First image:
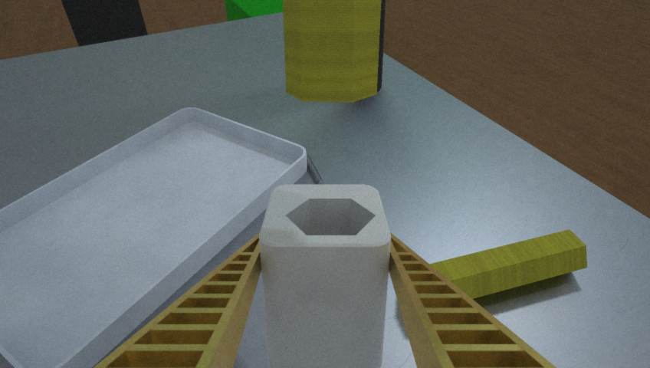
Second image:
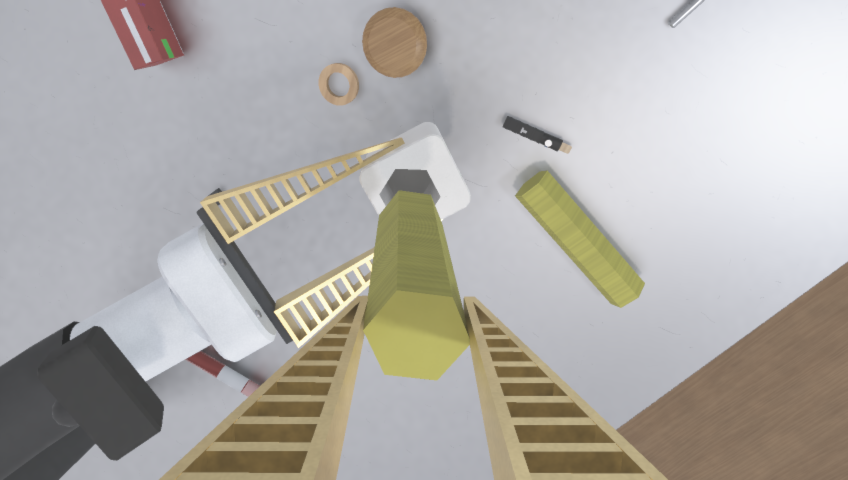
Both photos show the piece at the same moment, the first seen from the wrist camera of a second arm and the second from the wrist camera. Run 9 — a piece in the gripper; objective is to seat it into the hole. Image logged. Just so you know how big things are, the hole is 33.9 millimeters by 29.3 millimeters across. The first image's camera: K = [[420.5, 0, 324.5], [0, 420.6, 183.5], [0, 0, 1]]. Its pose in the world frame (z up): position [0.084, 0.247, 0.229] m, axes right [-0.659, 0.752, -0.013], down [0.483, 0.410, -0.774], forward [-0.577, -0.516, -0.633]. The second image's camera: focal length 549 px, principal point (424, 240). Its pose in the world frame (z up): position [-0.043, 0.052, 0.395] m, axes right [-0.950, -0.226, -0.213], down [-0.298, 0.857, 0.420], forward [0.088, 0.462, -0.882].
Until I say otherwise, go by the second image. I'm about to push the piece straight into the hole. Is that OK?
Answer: Not yet. Roll the piece 6° counterclockwise, as seen from its back end. Then push it straight in.
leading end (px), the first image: (330, 93)
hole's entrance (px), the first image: (330, 215)
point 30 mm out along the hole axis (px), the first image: (331, 138)
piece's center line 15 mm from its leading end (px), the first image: (331, 45)
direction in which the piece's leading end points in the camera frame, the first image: [0.00, 0.92, 0.40]
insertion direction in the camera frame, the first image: [0.00, 0.92, 0.40]
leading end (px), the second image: (410, 219)
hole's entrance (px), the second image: (410, 195)
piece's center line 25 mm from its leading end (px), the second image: (411, 235)
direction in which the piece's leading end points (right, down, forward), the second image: [-0.04, -0.32, 0.95]
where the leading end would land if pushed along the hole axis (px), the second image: (409, 195)
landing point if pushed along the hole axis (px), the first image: (330, 215)
